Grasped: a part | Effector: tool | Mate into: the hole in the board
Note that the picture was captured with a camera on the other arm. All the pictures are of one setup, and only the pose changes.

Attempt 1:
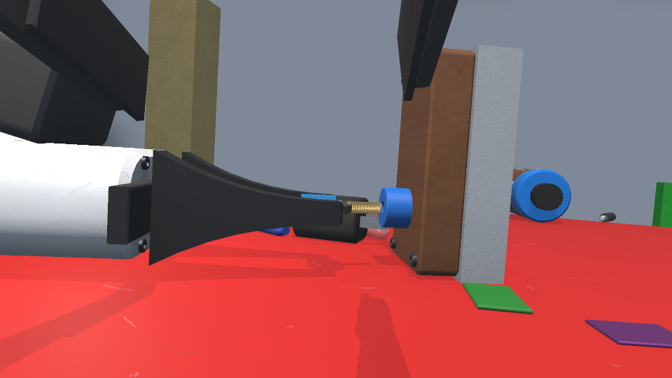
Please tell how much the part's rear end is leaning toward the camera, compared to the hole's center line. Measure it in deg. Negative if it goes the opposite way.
11

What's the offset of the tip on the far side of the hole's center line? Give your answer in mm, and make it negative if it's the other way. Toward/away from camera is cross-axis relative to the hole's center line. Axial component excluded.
-8.3
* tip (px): (379, 208)

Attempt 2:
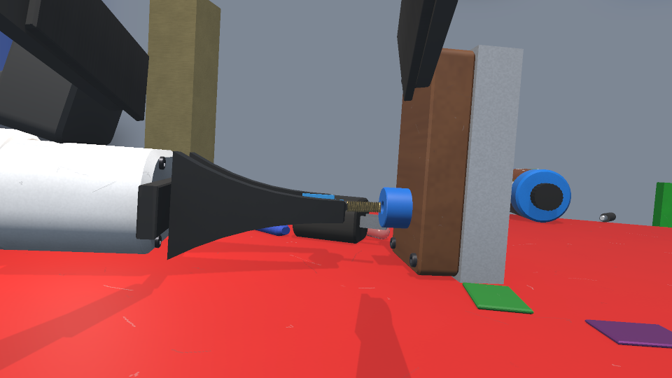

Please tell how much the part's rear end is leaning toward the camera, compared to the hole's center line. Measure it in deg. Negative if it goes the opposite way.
-17

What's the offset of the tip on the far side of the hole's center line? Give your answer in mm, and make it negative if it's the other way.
-5.2
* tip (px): (380, 207)

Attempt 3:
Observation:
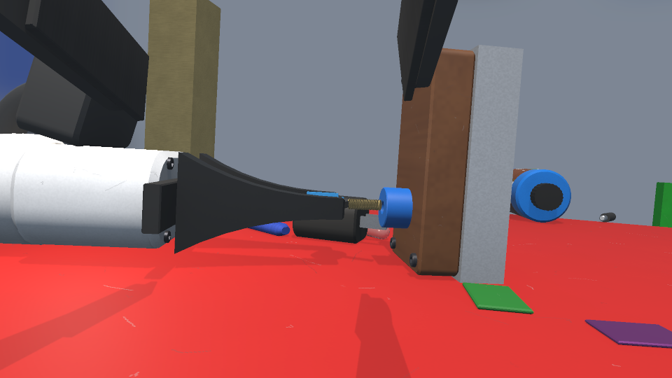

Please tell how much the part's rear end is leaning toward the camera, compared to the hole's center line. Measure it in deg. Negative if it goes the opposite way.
-26

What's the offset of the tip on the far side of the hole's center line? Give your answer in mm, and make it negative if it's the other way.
-2.6
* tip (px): (380, 205)

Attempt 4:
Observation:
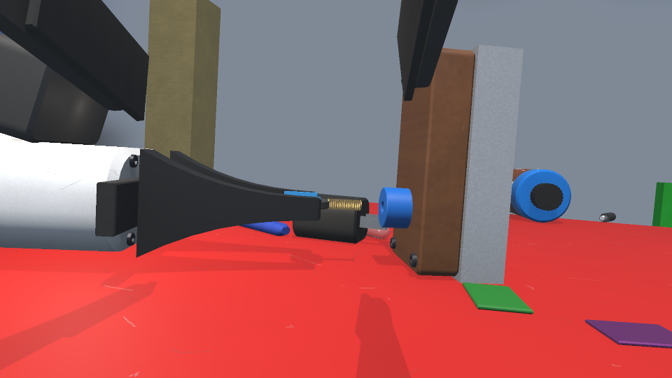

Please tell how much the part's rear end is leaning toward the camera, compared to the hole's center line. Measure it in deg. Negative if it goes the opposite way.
0

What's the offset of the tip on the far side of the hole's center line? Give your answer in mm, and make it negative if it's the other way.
-2.3
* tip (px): (360, 205)

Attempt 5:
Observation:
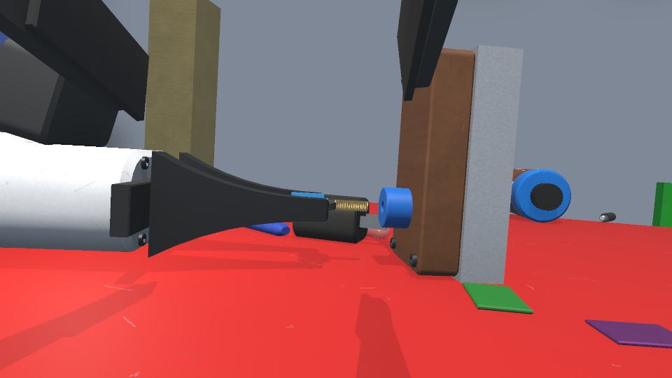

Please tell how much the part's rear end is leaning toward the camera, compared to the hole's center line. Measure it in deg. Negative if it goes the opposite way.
0

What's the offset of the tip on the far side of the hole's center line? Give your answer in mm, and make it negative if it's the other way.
0.0
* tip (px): (367, 206)

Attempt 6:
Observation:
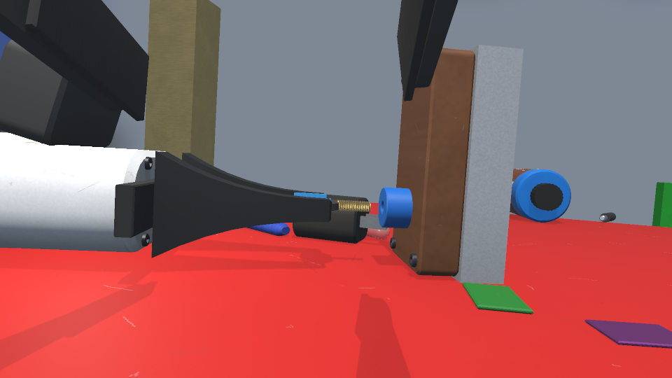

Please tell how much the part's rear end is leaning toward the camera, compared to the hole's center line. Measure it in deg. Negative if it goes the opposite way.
0

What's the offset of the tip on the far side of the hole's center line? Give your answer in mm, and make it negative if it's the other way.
0.1
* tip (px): (369, 206)

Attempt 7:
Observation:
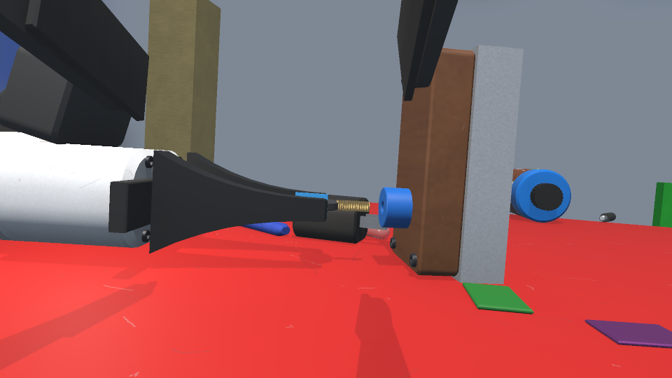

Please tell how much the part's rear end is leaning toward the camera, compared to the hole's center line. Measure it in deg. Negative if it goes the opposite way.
0

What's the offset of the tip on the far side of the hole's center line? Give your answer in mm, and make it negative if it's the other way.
0.0
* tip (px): (369, 206)

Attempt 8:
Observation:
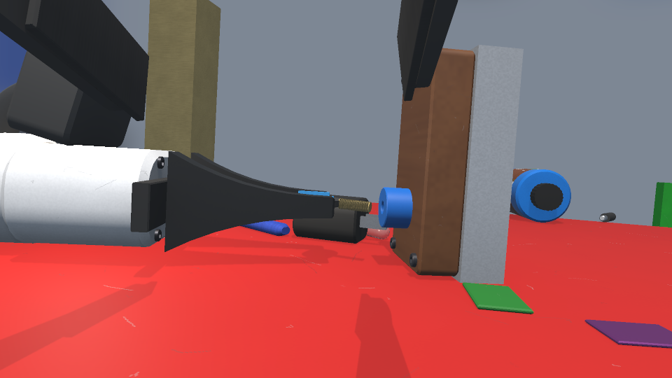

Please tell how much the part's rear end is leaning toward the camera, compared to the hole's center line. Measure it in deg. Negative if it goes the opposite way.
-27

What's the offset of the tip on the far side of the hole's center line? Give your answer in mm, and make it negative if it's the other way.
-1.2
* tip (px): (370, 207)
